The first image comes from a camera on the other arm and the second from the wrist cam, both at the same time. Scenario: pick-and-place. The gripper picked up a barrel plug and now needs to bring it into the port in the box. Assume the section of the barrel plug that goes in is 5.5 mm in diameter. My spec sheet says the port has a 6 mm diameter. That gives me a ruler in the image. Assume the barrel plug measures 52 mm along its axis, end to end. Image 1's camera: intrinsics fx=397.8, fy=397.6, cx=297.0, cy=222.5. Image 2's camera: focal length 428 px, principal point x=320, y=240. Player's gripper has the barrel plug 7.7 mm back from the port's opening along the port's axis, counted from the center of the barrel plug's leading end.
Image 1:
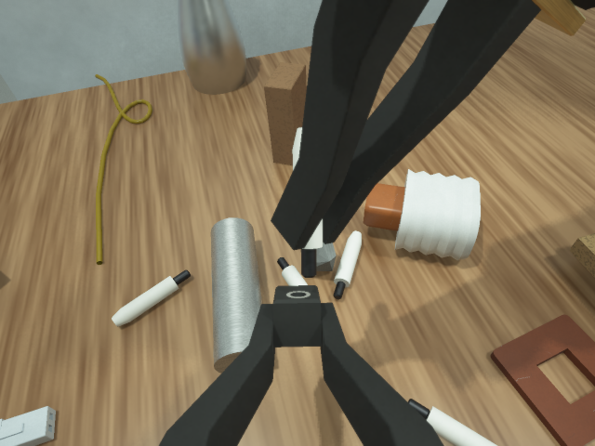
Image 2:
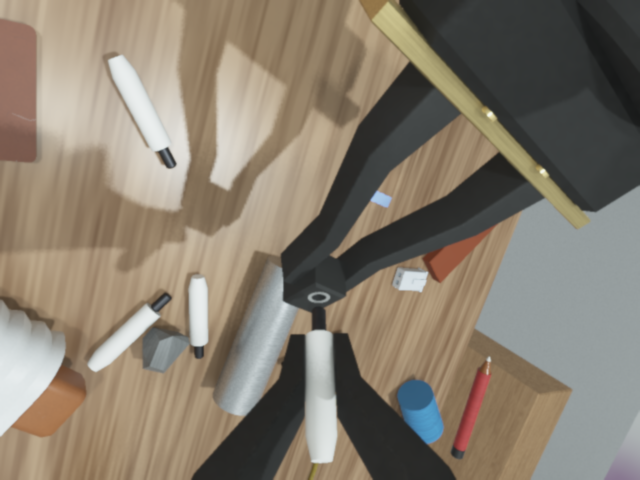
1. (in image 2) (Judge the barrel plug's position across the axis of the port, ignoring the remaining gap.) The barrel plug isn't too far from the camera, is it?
No, it isn't.

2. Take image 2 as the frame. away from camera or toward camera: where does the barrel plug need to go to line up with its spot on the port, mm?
away from camera, 5 mm
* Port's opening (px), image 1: x=298, y=294
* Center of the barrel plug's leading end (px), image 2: x=318, y=308
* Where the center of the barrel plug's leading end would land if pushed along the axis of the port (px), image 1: x=309, y=297
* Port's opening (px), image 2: x=318, y=297
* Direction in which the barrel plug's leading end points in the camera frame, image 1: [0.02, 0.99, 0.11]
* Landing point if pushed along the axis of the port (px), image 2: x=318, y=290
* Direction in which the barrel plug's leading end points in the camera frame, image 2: [-0.02, -0.81, 0.58]
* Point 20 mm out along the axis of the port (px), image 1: x=297, y=241
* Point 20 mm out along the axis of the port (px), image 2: x=320, y=345

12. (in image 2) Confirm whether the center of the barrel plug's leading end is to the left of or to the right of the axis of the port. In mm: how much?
0 mm
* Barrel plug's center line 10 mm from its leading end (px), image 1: x=308, y=249
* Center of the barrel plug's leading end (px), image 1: x=309, y=276

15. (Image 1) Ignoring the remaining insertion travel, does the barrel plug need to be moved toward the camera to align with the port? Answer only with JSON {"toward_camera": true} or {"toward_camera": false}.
{"toward_camera": false}

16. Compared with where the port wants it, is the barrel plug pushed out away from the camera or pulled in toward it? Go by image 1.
Pulled in
